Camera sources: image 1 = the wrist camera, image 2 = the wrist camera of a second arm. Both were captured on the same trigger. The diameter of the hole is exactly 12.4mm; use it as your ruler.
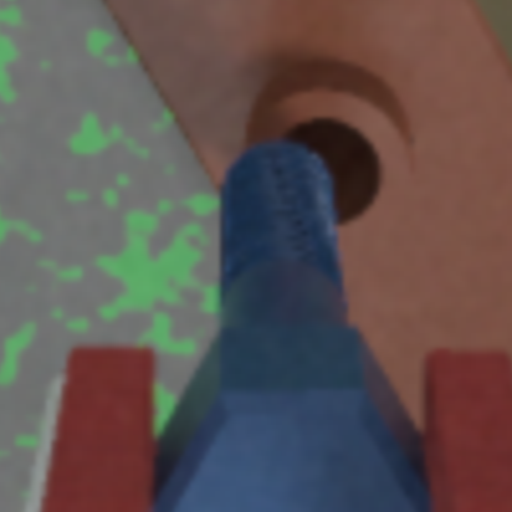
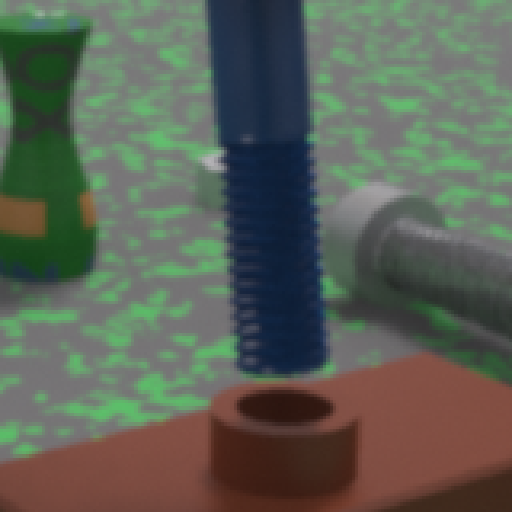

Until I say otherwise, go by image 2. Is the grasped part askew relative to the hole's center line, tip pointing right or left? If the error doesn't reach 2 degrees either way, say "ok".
right

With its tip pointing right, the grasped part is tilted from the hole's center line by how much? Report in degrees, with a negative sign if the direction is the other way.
5.2

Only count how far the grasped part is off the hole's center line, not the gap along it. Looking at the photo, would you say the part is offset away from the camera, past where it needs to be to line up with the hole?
No

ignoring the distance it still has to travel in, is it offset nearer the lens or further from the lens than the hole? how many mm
nearer the lens, 5.0 mm

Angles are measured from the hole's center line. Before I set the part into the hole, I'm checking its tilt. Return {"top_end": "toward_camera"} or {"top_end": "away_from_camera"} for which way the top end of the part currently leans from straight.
{"top_end": "away_from_camera"}

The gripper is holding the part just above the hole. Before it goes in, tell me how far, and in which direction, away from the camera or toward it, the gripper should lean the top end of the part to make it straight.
4.5 degrees, toward the camera
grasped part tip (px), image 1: [276, 193]
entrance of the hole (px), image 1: [325, 172]
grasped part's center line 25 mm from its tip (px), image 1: [282, 304]
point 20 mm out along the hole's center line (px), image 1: [316, 268]
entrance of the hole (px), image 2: [284, 406]
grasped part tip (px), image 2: [282, 365]
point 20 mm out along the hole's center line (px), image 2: [287, 253]
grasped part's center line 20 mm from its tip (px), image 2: [270, 203]
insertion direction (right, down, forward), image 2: [0.01, 0.97, 0.24]
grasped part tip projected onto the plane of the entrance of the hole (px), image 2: [281, 421]
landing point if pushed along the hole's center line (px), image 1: [280, 161]

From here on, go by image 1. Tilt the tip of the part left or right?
Right

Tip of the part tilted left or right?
Left
